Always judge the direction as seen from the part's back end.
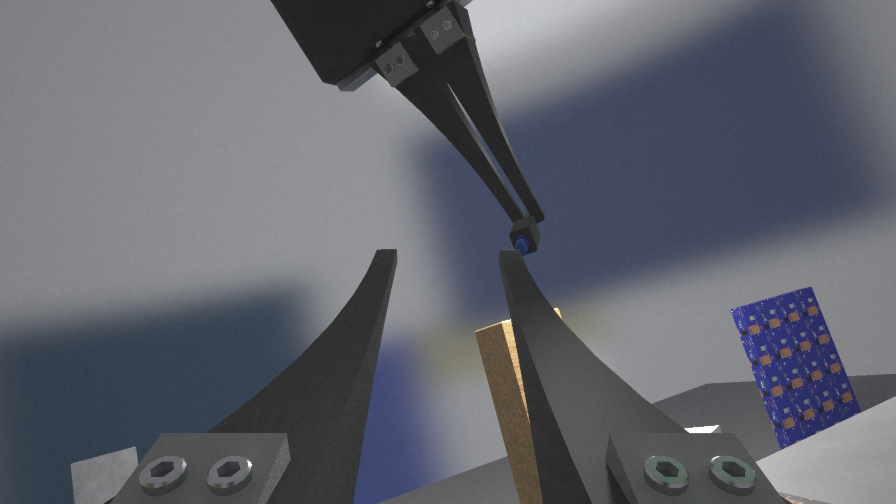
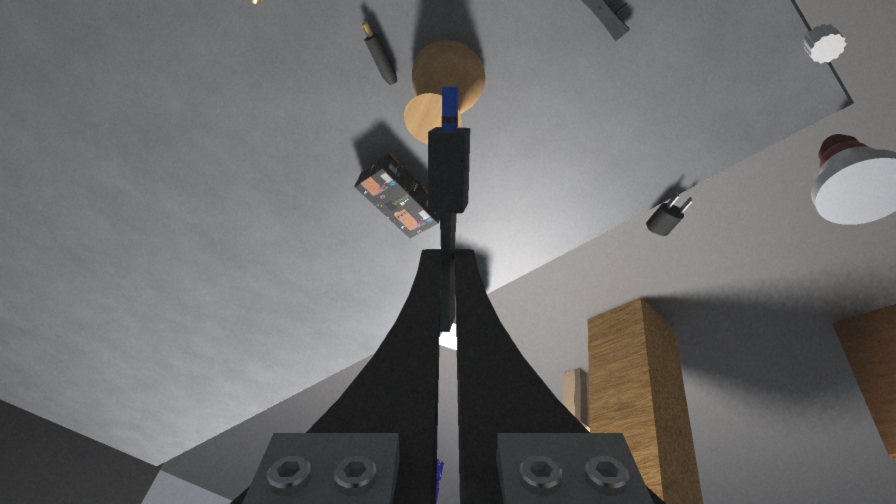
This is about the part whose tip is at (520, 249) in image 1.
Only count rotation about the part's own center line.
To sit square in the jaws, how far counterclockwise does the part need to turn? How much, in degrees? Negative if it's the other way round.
-10
